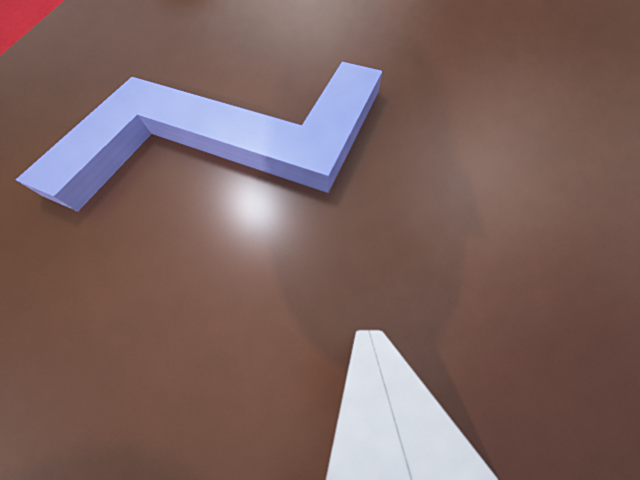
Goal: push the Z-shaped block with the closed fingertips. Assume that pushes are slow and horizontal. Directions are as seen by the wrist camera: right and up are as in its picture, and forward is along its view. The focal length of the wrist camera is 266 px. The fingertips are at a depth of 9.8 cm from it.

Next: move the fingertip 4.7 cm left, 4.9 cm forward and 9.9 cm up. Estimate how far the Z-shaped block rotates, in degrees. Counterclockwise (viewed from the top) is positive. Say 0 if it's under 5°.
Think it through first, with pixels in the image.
The push goes from (368, 335) to (267, 124).
In the image, it goes mostly up.
The center of mass is at (221, 129).
The push's line passes right of the center of mass.
Pushing up, right of the center of mass, turns it counterclockwise.
Answer: 18
